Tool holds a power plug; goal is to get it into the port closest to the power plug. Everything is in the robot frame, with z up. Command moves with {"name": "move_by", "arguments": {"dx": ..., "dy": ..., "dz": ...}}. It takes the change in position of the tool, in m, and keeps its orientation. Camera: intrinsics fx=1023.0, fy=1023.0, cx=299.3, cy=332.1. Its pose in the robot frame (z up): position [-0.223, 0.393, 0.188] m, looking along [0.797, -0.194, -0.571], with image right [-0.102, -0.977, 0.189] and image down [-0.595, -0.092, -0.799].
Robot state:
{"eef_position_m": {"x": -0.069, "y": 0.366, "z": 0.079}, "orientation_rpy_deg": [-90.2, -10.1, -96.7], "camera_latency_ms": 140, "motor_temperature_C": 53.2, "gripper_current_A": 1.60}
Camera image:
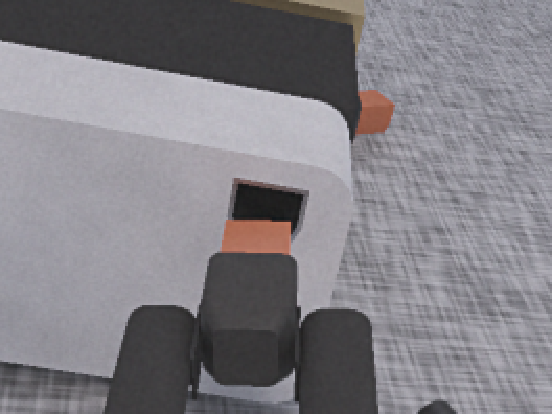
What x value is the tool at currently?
-0.069 m

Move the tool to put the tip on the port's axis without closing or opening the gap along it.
{"name": "move_by", "arguments": {"dx": 0.000, "dy": -0.001, "dz": 0.003}}
